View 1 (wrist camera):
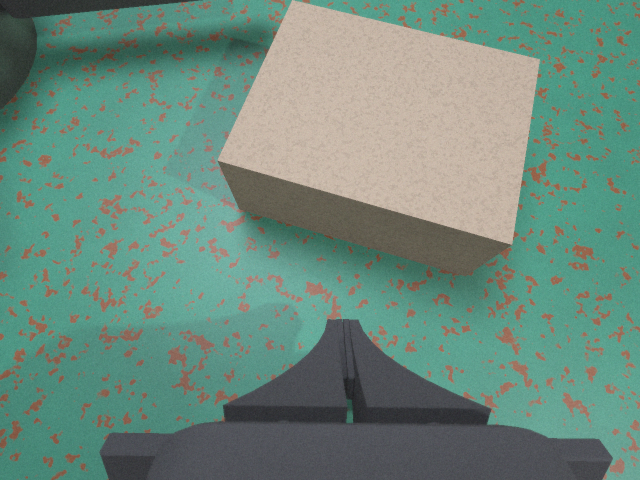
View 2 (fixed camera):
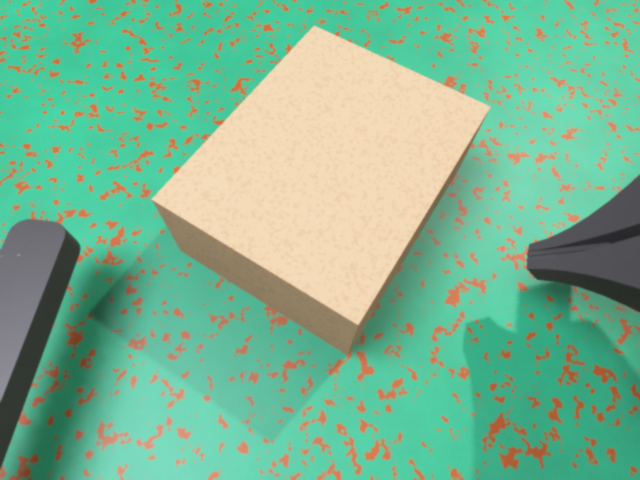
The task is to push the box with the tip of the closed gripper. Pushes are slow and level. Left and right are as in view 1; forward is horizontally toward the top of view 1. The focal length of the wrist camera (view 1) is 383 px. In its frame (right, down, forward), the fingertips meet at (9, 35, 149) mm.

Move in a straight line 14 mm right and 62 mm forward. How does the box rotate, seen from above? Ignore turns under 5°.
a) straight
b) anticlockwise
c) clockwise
a
